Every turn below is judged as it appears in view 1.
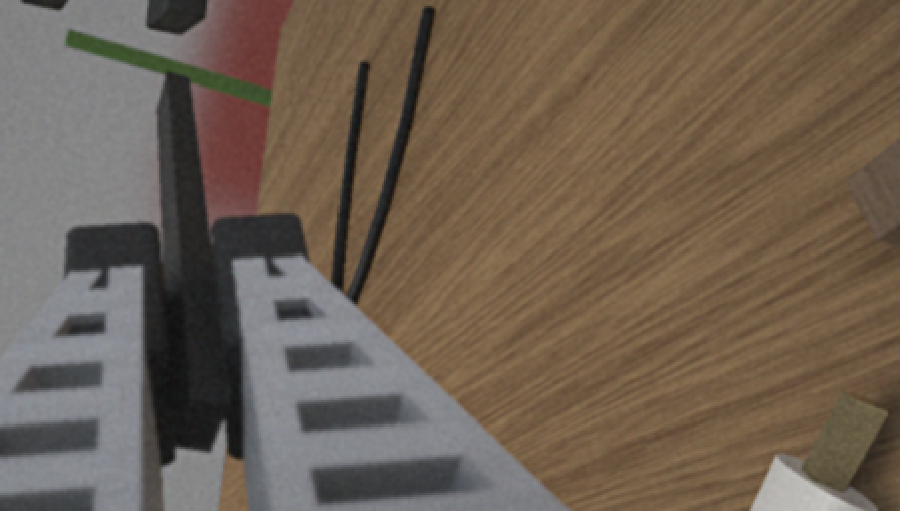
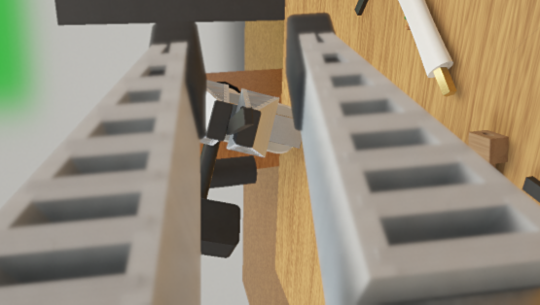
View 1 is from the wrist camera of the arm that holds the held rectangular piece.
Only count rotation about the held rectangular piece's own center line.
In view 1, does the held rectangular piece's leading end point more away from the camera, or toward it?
Away
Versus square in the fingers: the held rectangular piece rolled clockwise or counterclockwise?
Clockwise
